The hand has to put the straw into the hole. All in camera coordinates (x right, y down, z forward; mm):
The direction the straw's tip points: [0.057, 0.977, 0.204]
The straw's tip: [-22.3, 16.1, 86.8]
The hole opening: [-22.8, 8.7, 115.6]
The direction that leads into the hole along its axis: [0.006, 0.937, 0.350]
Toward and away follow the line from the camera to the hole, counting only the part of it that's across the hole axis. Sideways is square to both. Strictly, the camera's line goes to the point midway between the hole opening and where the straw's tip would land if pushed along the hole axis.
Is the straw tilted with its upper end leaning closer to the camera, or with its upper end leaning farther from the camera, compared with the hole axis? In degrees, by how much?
9° farther
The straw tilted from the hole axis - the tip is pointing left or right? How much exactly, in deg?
1° right
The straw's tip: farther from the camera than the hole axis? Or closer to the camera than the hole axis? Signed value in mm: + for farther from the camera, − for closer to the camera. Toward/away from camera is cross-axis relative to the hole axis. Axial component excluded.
-28.8
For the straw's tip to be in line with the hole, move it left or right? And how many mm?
6.8 mm right
